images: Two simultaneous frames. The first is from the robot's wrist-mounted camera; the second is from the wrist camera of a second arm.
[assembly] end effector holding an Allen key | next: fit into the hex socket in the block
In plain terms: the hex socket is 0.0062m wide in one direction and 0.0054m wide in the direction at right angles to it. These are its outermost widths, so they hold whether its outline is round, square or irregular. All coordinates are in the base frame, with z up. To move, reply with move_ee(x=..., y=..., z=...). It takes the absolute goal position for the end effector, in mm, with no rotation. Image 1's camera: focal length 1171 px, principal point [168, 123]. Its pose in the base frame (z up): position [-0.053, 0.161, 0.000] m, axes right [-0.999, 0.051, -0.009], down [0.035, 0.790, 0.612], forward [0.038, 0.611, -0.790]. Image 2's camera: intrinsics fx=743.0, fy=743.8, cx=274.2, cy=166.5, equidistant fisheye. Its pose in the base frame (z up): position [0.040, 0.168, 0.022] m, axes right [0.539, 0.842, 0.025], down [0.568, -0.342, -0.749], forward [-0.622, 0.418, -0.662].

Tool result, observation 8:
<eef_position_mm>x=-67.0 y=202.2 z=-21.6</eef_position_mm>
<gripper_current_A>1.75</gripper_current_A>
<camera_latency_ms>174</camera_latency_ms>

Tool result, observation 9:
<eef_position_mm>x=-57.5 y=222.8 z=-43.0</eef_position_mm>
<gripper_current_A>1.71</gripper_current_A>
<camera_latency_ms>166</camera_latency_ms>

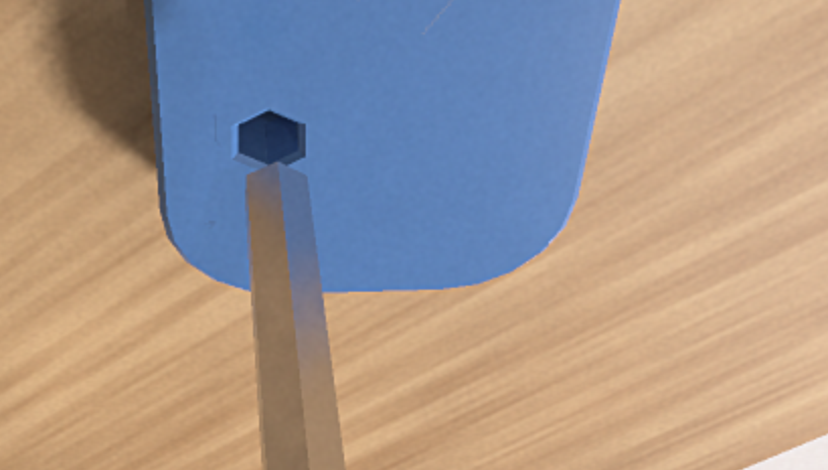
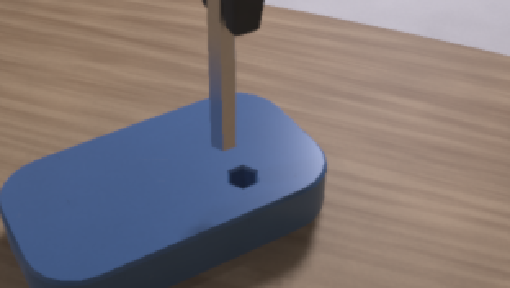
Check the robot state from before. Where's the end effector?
x=-57.5 y=222.8 z=-43.0

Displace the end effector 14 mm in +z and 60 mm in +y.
move_ee(x=-57.5, y=282.8, z=-29.0)

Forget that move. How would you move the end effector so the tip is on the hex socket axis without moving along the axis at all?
move_ee(x=-57.6, y=227.1, z=-43.0)

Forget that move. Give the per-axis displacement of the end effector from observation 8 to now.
x=9.5 y=20.6 z=-21.4
